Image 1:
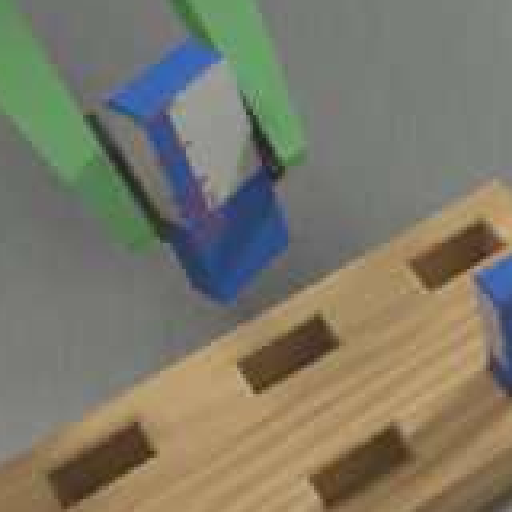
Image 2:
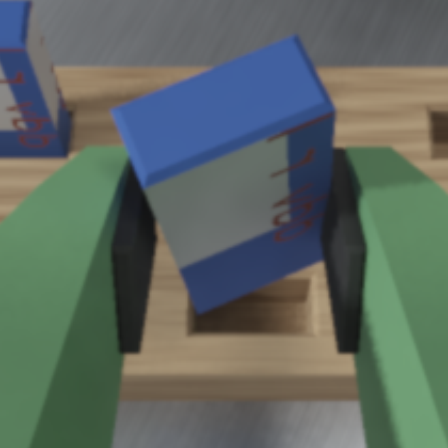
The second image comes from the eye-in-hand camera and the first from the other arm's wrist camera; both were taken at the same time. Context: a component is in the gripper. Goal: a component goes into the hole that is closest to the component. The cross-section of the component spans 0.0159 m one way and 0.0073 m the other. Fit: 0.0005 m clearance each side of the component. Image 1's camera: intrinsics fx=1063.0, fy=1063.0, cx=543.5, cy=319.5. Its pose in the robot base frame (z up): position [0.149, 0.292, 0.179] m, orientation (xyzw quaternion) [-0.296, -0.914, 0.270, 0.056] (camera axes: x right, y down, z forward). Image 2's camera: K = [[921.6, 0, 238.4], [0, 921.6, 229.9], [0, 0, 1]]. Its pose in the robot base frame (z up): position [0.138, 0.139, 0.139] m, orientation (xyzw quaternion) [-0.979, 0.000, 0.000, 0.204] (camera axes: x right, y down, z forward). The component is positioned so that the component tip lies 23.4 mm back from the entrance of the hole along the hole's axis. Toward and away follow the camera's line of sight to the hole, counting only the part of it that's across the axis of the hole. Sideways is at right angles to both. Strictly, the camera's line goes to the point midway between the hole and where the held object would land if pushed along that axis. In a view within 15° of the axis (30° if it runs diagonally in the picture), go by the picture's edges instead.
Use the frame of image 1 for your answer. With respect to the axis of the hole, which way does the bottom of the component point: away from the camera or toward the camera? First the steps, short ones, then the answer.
If it were straight, the component would be seen about 39° from end-on
It's seen about 44° from end-on
Its back end leans 44 - 39 = 5° away from the camera, so its bottom points toward the camera
Answer: Toward

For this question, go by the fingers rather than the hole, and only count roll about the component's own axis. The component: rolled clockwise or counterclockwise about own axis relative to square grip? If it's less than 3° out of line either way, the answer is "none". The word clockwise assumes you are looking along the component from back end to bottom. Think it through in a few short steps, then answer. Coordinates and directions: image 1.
Across its bottom, its midline runs from [213, 297] to [273, 238]
Square in the fingers, that would run from [202, 287] to [283, 247]
So it's rolled about 23° counterclockwise
Answer: Counterclockwise

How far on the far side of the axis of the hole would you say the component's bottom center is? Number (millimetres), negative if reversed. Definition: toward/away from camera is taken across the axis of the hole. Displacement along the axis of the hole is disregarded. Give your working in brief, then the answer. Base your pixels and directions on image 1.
Image 1: bottom at [243, 267], hole at [285, 353]
Image 2: bottom at [249, 261], hole at [252, 303]
Let g be the gap along the axis, d the offset away from image 1's camera, and s the offset to the right in image 1
s ≈ 0.5 mm
In image 1 it looks 15.6 mm out along the axis: 0.56 g + 0.83 d = 15.6
In image 2 it looks 4.9 mm out along the axis: 0.33 g - 0.94 d + 0.04 s = 4.9
Solving: g = 23.4 mm, d = 3.0 mm
Answer: 3.0

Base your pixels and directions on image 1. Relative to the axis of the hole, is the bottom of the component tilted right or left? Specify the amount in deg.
Left, 3°

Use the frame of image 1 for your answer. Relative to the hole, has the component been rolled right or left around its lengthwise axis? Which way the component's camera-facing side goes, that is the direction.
Right

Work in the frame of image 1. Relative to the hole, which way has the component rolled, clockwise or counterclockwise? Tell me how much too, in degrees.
Counterclockwise, 23°
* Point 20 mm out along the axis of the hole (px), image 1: [253, 292]
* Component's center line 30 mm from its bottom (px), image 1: [186, 129]
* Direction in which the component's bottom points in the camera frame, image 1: [0.05, 0.61, 0.79]
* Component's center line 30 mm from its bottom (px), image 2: [230, 156]
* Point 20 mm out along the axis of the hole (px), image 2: [255, 249]
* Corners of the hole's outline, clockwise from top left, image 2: [193, 276], [311, 276], [313, 332], [192, 332]
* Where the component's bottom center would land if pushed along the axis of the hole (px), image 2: [247, 322]
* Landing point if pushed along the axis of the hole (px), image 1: [282, 340]
